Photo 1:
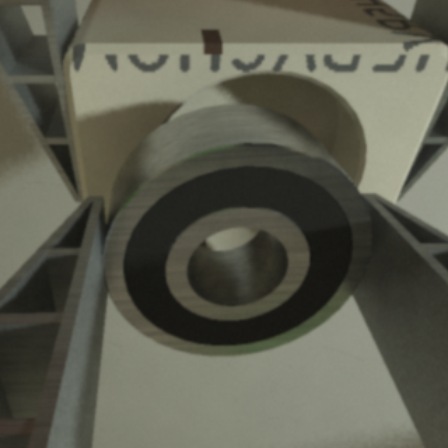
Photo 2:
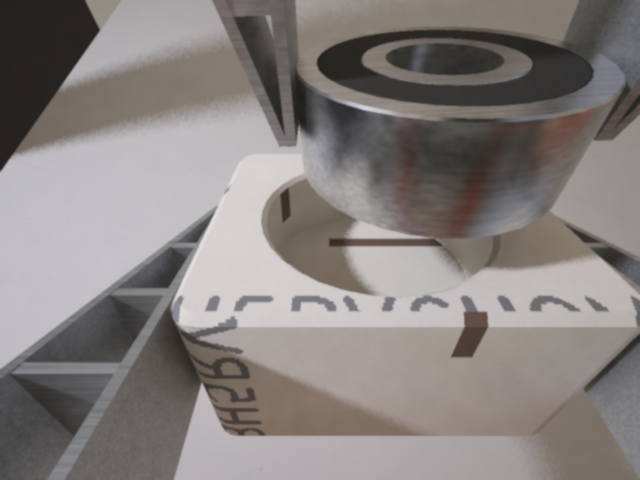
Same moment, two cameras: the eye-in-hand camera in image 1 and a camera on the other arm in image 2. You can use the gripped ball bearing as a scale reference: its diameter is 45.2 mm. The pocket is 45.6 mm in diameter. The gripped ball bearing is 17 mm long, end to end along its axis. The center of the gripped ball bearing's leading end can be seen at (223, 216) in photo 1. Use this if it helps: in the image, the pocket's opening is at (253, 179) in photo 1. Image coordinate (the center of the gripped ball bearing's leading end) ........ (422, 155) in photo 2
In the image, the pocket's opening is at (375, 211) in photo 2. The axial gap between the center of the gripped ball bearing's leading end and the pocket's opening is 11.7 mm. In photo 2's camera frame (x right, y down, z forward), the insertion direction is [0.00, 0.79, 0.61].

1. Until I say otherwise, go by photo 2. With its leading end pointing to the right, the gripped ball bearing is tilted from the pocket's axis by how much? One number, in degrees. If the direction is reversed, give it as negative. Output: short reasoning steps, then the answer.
Leading end at (422, 155)
10 mm back along its center line: (433, 101)
If it were straight, that would be at (434, 99)
The difference has a component of 0.6 px to the left
At about 6.23 px/mm, that's 0.6 / 6.23 = 0.1 mm
Its back end leans asin(0.1 / 10) = 1° that way, so its leading end points to the right
=> 1

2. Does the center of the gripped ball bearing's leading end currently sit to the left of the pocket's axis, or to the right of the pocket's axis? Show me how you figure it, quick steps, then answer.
Leading end at (422, 155), pocket at (375, 211)
Gap along the axis ≈ 11.7 mm
Pushed straight in, it lands at (411, 208)
Its miss has a component of 34.5 px to the right
Scale that way ≈ 4.88 px/mm
Offset = 34.5 / 4.88 = 7.1 mm
=> right

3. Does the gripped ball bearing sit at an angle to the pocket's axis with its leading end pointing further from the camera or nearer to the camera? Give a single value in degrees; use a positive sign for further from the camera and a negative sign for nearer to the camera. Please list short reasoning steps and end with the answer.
If it were straight, the gripped ball bearing would be seen about 68° from end-on
It's seen about 62° from end-on
Its back end leans 68 - 62 = 6° nearer to the camera, so its leading end points further from the camera
=> 6

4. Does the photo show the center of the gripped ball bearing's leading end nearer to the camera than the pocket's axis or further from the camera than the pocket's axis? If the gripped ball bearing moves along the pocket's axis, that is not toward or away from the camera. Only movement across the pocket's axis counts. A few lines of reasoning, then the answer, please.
Photo 2: leading end at (422, 155), pocket at (375, 211)
Photo 1: leading end at (223, 216), pocket at (253, 179)
Let g be the gap along the axis, d the offset away from photo 2's camera, and s the offset to the right in photo 2
s ≈ 7.1 mm
In photo 2 it looks 11.2 mm out along the axis: 0.85 g + 0.53 d - 0.03 s = 11.2
In photo 1 it looks -7.5 mm across the axis (right is positive): -0.57 d - 0.82 s = -7.5
Solving: g = 11.6 mm, d = 2.9 mm
=> further
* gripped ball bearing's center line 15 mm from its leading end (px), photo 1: (235, 263)
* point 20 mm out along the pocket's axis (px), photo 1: (269, 240)
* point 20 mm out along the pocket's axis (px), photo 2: (388, 111)
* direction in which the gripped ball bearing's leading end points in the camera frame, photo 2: [0.04, 0.72, 0.69]
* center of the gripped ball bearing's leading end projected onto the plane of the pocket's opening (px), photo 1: (217, 182)
